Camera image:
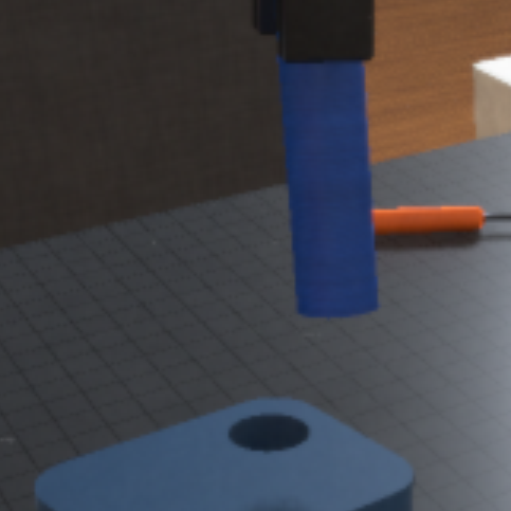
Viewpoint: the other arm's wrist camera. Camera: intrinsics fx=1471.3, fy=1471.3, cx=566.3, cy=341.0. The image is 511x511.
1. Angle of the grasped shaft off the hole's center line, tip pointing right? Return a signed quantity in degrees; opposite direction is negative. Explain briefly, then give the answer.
Tip at (338, 308)
30 mm back along its center line: (328, 167)
If it were straight, that would be at (338, 173)
The difference has a component of 8.9 px left
At about 4.92 px/mm, that's 8.9 / 4.92 = 1.8 mm
Its rear end leans asin(1.8 / 30) = 3° that way, so its tip points right
Final answer: 3
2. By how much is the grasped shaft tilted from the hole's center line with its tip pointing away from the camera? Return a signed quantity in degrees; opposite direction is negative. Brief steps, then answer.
If it were straight, the grasped shaft would be seen about 67° from end-on
It's seen about 77° from end-on
Its rear end leans 77 - 67 = 10° away from the camera, so its tip points toward the camera
Final answer: -10
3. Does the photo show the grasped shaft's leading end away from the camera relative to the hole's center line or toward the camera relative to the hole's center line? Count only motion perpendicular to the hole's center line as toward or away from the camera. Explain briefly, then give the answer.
Tip at (338, 308), hole at (269, 432)
Gap along the axis ≈ 27.4 mm
Pushed straight in, it lands at (338, 423)
Its miss has a component of 7.6 px away from the camera
Scale that way ≈ 2.12 px/mm
Offset = 7.6 / 2.12 = 3.6 mm
Final answer: away
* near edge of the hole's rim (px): (268, 451)
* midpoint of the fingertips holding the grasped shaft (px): (311, 45)
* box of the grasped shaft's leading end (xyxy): [297, 299, 378, 318]
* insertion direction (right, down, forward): [-0.06, 0.91, 0.41]
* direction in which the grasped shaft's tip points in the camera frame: [0.03, 0.97, 0.25]
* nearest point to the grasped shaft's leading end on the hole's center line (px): (267, 315)
